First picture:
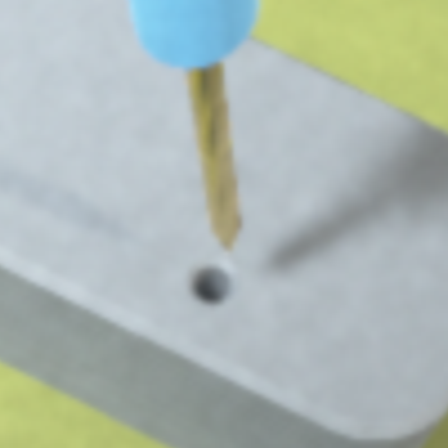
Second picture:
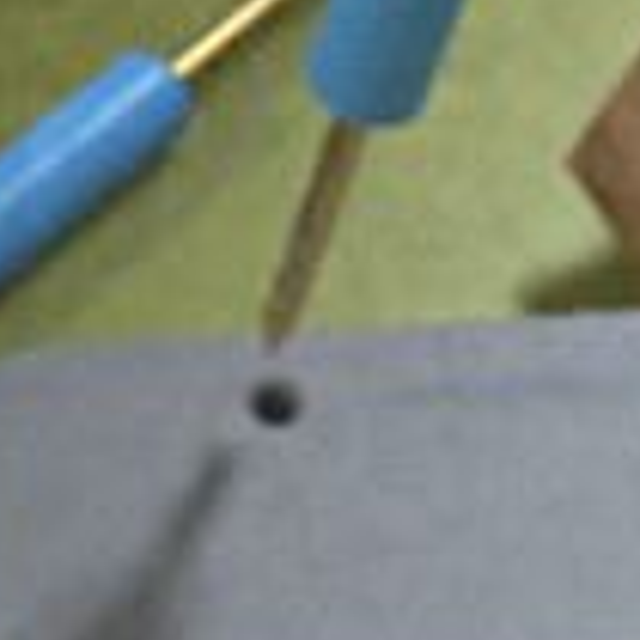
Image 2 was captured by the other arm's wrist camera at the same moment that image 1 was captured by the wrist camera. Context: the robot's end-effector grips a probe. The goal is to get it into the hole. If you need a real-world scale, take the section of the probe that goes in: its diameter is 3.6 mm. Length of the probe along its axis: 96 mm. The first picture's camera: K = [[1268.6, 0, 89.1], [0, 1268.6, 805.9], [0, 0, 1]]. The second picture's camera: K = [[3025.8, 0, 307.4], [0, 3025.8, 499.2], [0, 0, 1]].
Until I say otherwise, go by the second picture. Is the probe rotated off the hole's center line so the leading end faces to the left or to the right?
Left
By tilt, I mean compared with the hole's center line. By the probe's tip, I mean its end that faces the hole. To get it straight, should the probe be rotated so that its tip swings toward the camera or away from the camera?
Away from the camera
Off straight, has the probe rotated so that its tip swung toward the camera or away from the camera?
Toward the camera
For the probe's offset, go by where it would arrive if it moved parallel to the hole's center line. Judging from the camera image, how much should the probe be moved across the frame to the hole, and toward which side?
1 mm toward the right
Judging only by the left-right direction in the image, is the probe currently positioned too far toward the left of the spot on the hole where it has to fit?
Yes
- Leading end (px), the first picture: [229, 250]
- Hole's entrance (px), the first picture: [213, 280]
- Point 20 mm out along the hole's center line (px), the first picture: [234, 182]
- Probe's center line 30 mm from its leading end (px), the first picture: [204, 71]
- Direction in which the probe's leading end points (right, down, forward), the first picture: [0.19, 0.14, 0.97]
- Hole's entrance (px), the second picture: [275, 403]
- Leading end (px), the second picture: [267, 355]
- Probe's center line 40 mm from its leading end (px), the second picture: [373, 64]
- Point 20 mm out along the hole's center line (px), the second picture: [287, 283]
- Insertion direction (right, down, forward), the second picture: [-0.07, 0.54, 0.84]
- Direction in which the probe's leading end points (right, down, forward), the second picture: [-0.24, 0.60, 0.76]
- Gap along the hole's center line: 8 mm
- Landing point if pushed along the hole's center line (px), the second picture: [262, 402]
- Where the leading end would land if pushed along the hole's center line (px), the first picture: [221, 286]
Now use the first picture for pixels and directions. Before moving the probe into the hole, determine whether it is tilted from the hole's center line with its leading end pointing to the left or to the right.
Right
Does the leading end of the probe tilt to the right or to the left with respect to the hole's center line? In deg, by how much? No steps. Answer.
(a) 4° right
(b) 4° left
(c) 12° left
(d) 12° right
d
